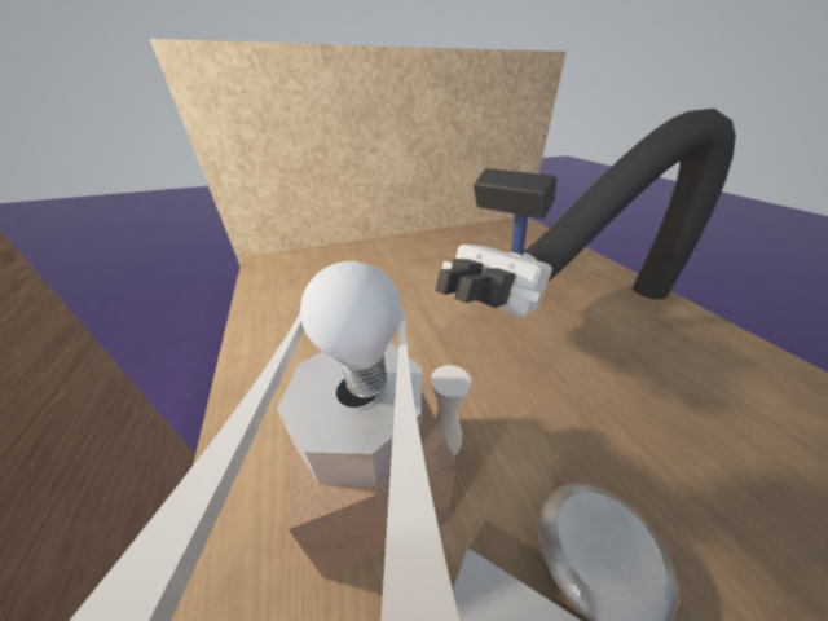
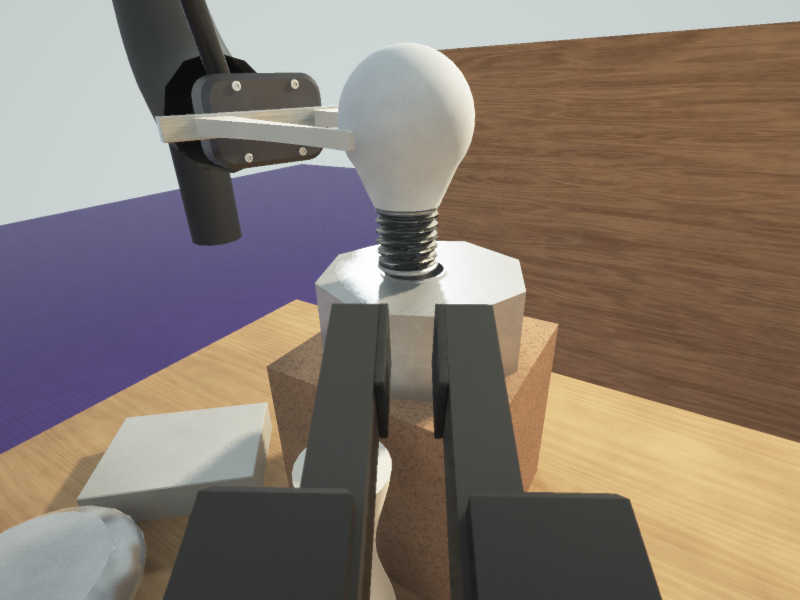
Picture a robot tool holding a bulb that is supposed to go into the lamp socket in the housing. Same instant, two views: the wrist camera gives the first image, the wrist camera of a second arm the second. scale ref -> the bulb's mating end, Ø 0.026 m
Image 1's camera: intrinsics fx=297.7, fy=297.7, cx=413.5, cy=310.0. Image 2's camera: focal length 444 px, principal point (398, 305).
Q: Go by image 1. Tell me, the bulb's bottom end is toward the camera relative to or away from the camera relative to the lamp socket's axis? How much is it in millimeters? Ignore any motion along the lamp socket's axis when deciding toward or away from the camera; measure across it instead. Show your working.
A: Image 1: lower end at (367, 381), lamp socket at (357, 389)
Image 2: lower end at (407, 266), lamp socket at (413, 268)
Let g be the gap along the axis, d the offset away from image 1's camera, and s the offset to the right in image 1
s ≈ 6.9 mm
In image 1 it looks 3.5 mm out along the axis: 0.64 g + 0.77 d - 0.02 s = 3.5
In image 2 it looks 0.7 mm out along the axis: 0.93 g - 0.21 d - 0.3 s = 0.7
Solving: g = 3.4 mm, d = 1.9 mm
=> away, 1.9 mm

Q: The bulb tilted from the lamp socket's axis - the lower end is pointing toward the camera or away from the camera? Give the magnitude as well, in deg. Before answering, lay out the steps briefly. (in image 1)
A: If it were straight, the bulb would be seen about 41° from end-on
It's seen about 40° from end-on
Its back end leans 41 - 40 = 1° toward the camera, so its lower end points away from the camera
=> away, 1 degree

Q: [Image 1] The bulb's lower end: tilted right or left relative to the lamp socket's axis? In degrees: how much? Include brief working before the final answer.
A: Lower end at (367, 381)
50 mm back along its center line: (354, 320)
If it were straight, that would be at (358, 319)
The difference has a component of 3.4 px left
At about 1.92 px/mm, that's 3.4 / 1.92 = 1.8 mm
Its back end leans asin(1.8 / 50) = 2° that way, so its lower end points right
=> right, 2 degrees

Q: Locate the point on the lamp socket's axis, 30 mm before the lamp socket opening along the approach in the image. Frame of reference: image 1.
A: (351, 355)

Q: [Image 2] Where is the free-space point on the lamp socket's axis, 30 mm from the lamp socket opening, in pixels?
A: (412, 199)

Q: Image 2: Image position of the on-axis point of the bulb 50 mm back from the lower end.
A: (406, 140)

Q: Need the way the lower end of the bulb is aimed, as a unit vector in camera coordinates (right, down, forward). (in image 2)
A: [0.02, 0.91, 0.40]

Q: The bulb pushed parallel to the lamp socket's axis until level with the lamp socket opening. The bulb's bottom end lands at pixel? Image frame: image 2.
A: (407, 274)

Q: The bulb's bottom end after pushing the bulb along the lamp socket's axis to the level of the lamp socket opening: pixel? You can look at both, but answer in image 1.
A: (368, 384)
